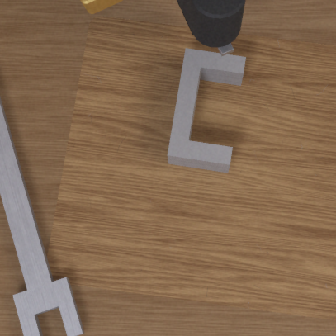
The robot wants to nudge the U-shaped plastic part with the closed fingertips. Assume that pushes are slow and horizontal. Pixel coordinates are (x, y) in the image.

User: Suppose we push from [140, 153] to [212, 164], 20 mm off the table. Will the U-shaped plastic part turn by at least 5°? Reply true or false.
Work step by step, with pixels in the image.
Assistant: In the image, it goes mostly right.
The center of mass is at [198, 109].
The push's line passes below the center of mass.
Pushing right, below the center of mass, turns it counterclockwise.
Answer: true
